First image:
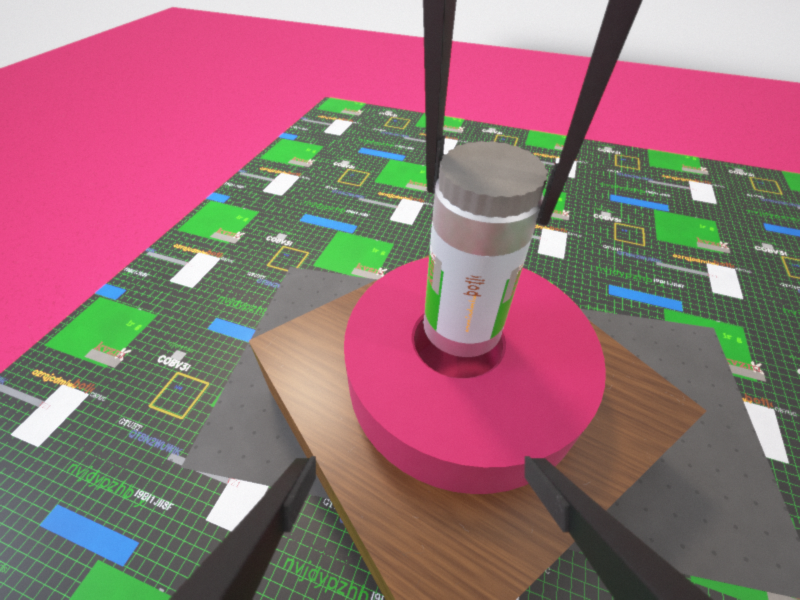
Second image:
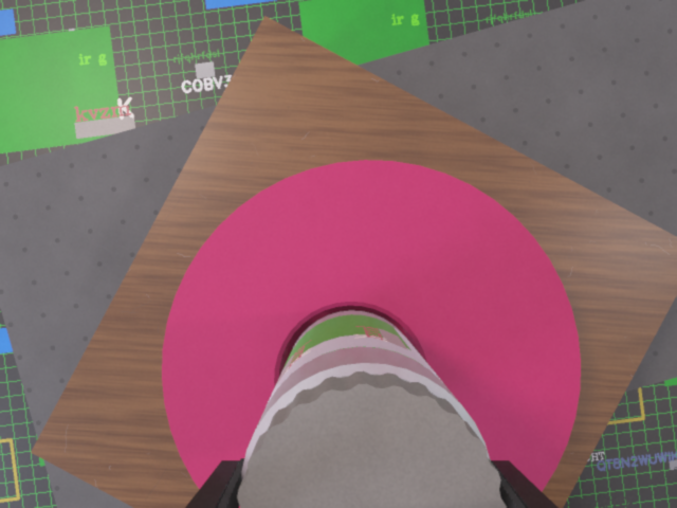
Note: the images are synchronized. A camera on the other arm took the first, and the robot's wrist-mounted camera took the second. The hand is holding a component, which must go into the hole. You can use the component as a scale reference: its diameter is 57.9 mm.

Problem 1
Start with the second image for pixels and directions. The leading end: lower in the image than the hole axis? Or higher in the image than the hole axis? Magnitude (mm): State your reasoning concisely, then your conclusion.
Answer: Leading end at (352, 375), hole at (351, 378)
Gap along the axis ≈ 10.3 mm
Pushed straight in, it lands at (351, 370)
Its miss has a component of 8.4 px up in the image
Scale that way ≈ 2.16 px/mm
Offset = 8.4 / 2.16 = 3.9 mm
=> Higher, 3.9 mm
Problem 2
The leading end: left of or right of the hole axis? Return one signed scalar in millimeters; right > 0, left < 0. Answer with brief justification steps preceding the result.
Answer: Leading end at (352, 375), hole at (351, 378)
Gap along the axis ≈ 10.3 mm
Pushed straight in, it lands at (351, 370)
Its miss has a component of 0.3 px right
Scale that way ≈ 2.16 px/mm
Offset = 0.3 / 2.16 = 0.1 mm
=> 0.1
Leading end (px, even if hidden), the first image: (462, 326)
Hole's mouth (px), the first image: (458, 338)
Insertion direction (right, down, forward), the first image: [-0.01, 0.68, 0.74]
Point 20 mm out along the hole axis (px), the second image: (352, 389)
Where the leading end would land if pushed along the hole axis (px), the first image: (460, 334)
